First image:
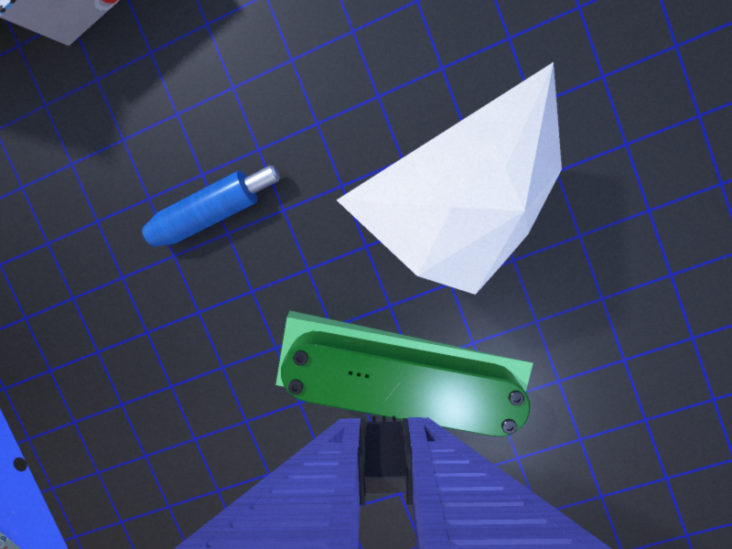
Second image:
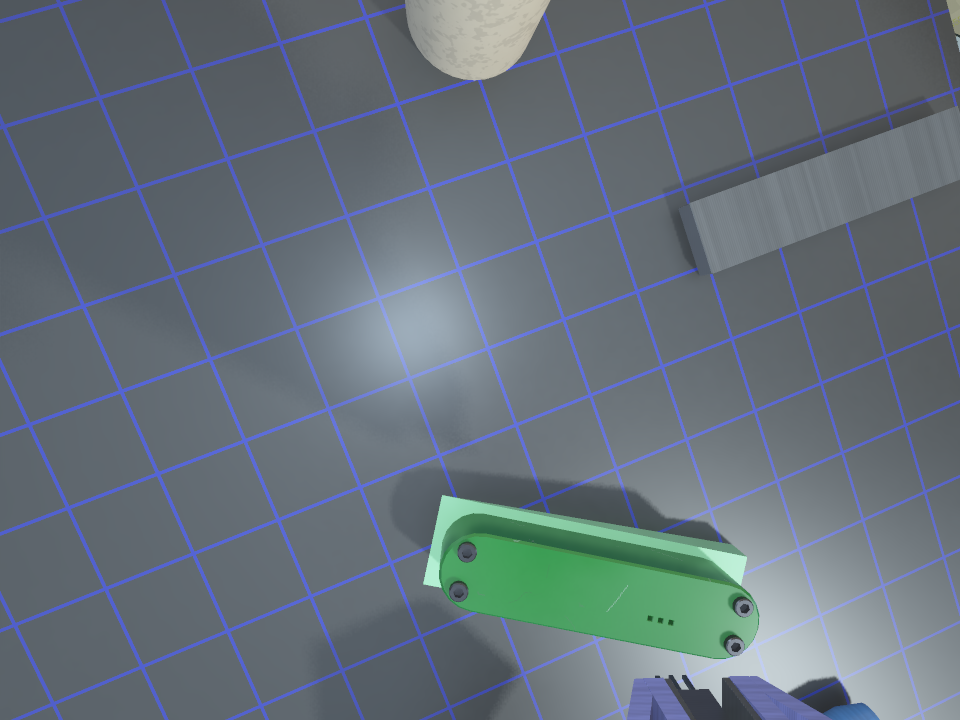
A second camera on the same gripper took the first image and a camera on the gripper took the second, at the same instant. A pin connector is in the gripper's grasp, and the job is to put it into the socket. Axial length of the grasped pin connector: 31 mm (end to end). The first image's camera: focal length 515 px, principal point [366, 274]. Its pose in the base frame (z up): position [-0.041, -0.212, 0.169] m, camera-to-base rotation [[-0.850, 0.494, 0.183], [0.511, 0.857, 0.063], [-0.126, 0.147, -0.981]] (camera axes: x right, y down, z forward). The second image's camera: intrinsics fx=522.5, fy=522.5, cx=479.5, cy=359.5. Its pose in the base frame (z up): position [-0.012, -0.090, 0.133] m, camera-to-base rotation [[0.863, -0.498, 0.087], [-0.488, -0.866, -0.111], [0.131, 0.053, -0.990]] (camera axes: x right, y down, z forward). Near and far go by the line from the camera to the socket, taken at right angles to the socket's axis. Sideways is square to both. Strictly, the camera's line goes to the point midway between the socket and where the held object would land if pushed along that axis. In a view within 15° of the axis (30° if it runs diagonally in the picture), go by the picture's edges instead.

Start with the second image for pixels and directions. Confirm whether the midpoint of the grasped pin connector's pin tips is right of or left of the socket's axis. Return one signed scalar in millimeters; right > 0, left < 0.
-4.7

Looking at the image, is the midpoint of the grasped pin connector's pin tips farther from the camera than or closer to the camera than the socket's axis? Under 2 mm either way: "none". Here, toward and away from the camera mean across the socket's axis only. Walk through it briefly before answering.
The second image: leading end at [670, 677], socket at [660, 620]
The first image: leading end at [384, 417], socket at [358, 374]
Let g be the gap along the axis, d the offset away from the second image's camera, and s the offset to the right in the second image
s ≈ -4.7 mm
In the second image it looks 8.3 mm out along the axis: 0.55 g + 0.83 d + 0.02 s = 8.3
In the first image it looks 10.0 mm out along the axis: 0.35 g - 0.71 d + 0.61 s = 10.0
Solving: g = 24.4 mm, d = -6.1 mm
Answer: closer

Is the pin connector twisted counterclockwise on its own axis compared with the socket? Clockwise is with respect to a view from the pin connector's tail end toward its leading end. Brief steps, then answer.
Across its leading end, its midline runs from [655, 677] to [686, 676]
Matched to the socket, that would run from [655, 674] to [685, 679]
So it's rolled about 12° counterclockwise
Answer: yes

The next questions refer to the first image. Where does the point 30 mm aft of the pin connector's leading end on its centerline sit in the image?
[385, 483]

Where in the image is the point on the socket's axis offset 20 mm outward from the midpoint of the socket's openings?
[355, 402]

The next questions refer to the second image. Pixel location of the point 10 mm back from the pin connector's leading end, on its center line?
[694, 714]

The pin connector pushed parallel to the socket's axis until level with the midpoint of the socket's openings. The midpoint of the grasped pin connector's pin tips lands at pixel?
[629, 610]

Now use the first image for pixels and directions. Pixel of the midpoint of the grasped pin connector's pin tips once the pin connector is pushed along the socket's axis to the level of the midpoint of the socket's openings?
[383, 382]

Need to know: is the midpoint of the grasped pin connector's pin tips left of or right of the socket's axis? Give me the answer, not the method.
right
